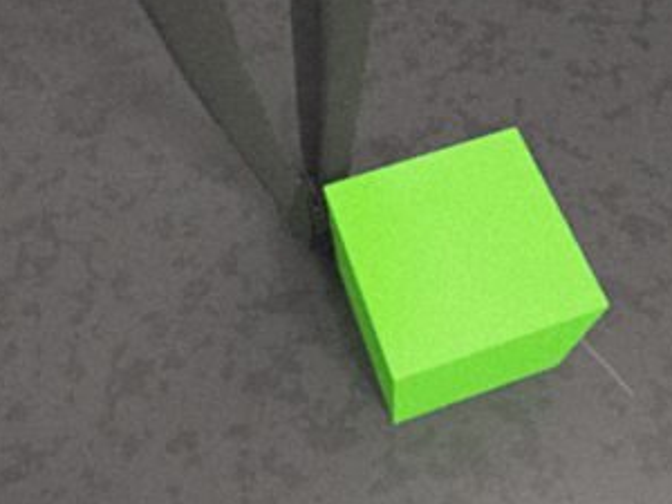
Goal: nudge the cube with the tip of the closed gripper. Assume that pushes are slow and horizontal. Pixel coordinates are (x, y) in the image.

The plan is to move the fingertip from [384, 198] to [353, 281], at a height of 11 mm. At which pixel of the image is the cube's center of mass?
[451, 284]

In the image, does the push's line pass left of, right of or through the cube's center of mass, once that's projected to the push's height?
Left of it

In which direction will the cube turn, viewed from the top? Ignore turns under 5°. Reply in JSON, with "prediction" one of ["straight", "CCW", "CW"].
{"prediction": "CCW"}
